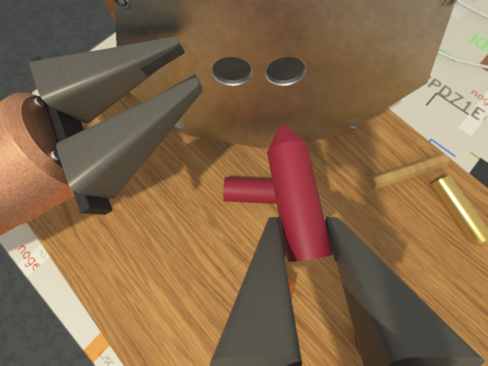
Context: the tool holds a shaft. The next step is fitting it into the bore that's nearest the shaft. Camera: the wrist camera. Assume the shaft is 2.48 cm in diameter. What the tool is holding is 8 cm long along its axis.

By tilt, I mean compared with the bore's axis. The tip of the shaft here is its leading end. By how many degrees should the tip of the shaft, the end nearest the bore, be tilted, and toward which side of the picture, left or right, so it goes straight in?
8° to the right
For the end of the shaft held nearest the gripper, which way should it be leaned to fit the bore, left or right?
left
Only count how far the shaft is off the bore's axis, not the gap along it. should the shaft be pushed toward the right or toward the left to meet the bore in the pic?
toward the right
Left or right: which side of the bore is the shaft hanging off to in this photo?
left
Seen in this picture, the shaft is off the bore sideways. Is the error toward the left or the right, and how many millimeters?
Toward the left, 3.8 mm
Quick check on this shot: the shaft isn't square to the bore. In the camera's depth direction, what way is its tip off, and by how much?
Toward the camera, 5°
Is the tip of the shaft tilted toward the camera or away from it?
toward
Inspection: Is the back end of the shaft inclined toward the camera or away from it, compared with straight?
The back end is inclined 5° away from the camera.
